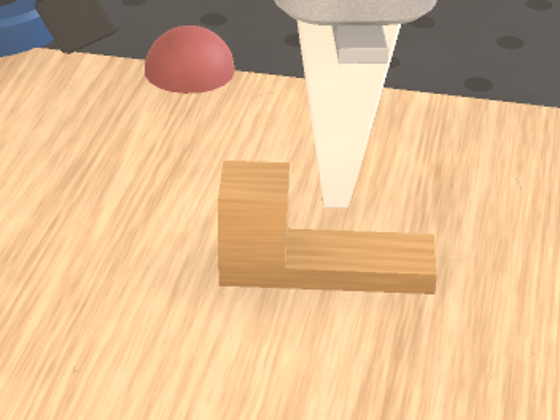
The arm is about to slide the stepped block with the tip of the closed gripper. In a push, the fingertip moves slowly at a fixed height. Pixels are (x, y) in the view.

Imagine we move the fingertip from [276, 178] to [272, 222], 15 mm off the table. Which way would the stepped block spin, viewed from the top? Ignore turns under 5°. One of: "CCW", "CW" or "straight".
CCW
